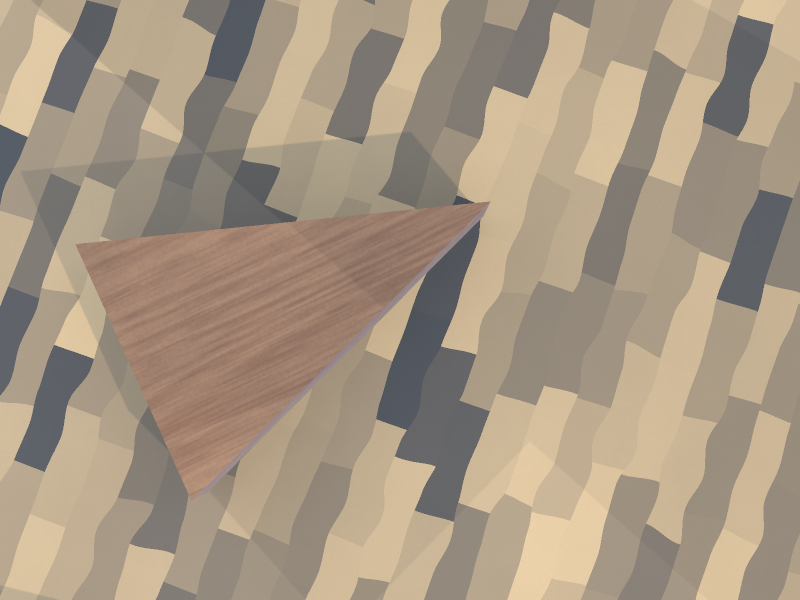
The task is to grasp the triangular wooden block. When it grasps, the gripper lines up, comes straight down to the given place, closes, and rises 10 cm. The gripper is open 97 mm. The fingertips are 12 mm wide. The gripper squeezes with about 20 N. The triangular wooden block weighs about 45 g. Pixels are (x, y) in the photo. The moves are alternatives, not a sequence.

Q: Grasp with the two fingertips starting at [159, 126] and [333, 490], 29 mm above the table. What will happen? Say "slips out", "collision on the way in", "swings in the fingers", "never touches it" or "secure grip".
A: never touches it

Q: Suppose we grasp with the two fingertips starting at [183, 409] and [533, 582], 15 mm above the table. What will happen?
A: A finger hits the triangular wooden block on the way in.

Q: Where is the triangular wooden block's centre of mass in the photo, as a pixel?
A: [259, 317]

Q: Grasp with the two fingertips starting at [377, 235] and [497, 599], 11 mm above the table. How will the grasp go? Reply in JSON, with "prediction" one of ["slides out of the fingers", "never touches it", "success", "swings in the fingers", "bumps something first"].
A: {"prediction": "bumps something first"}

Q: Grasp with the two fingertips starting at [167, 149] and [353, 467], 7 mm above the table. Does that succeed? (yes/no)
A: yes

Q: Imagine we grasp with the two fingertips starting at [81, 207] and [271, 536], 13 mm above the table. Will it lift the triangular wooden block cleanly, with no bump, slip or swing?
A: Yes

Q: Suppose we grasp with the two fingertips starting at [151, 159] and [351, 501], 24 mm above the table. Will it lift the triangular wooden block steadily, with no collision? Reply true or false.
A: false
